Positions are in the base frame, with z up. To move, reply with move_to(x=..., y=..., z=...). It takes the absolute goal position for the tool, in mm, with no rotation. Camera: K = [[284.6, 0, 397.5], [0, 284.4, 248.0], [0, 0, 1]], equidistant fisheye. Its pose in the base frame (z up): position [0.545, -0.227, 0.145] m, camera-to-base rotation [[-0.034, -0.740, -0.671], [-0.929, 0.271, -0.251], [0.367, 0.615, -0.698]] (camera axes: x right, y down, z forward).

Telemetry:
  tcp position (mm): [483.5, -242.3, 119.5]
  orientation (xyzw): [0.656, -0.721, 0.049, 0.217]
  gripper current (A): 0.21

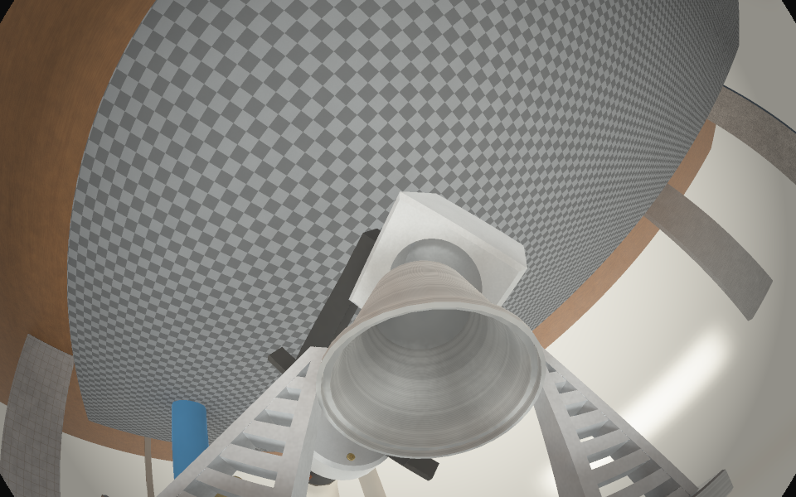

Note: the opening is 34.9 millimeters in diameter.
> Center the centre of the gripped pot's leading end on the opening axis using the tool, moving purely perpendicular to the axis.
move_to(x=485.6, y=-242.3, z=117.7)

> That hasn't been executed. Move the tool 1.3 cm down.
move_to(x=483.5, y=-242.3, z=106.5)
